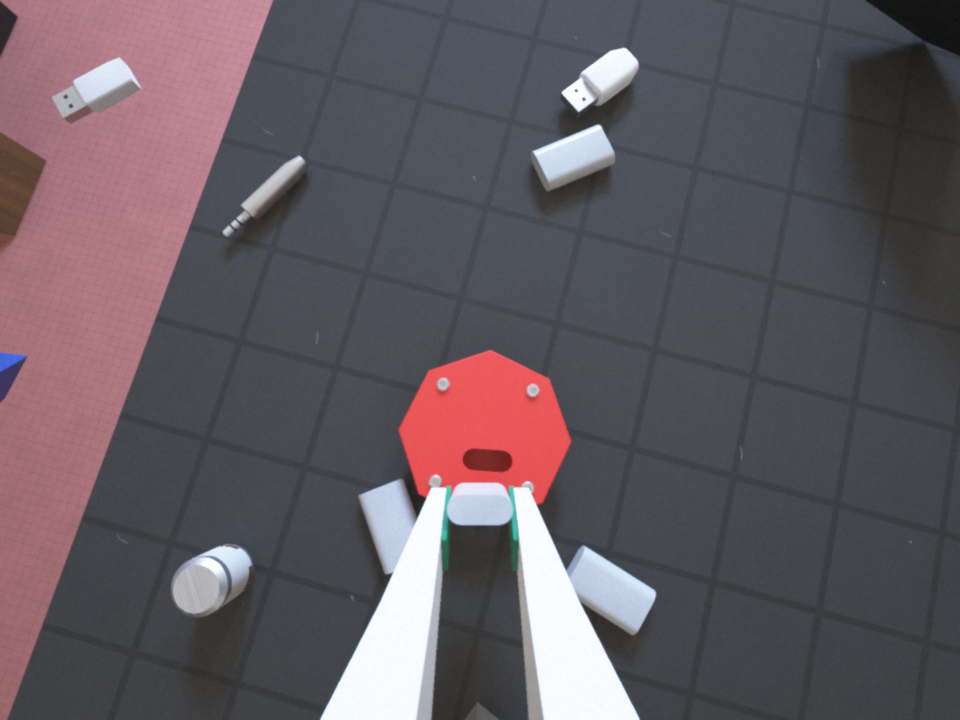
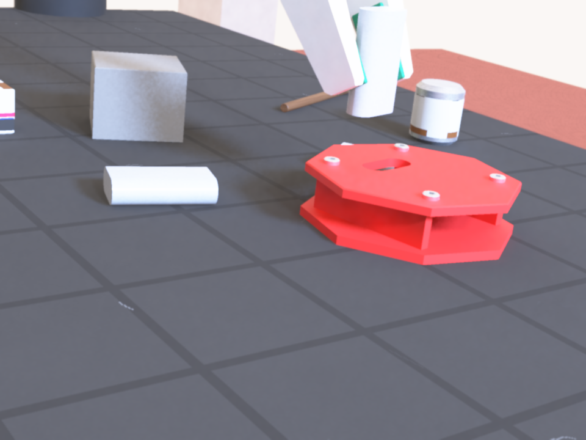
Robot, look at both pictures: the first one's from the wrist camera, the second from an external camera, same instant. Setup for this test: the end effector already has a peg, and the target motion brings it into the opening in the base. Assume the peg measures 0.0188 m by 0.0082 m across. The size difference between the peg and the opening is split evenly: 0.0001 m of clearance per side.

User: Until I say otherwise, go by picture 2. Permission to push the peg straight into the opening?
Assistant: Not yet. Roll the peg 4 degrees clockwise, as seen from its tail end. Move the peg 7.5 mm right and 8.3 mm towards the camera. Then push it straight in.
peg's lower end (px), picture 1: (480, 494)
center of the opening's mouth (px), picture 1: (487, 460)
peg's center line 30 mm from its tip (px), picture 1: (480, 509)
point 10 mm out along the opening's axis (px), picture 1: (488, 462)
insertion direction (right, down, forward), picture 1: [0.00, 0.14, 0.99]
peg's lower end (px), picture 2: (369, 111)
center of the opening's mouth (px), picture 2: (386, 164)
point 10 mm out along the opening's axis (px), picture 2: (391, 132)
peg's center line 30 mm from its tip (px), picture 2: (382, 14)
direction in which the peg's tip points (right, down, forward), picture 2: [-0.10, 0.94, 0.33]
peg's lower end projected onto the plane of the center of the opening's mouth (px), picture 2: (363, 154)
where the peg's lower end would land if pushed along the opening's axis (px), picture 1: (480, 489)

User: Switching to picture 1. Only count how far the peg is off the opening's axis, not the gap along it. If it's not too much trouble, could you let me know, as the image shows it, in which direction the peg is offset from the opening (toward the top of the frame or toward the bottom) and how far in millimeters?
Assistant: Toward the bottom of the frame, 10.8 mm

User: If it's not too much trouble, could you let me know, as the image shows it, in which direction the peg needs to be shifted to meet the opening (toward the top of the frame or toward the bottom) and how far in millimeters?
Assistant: Toward the top of the frame, 10.8 mm
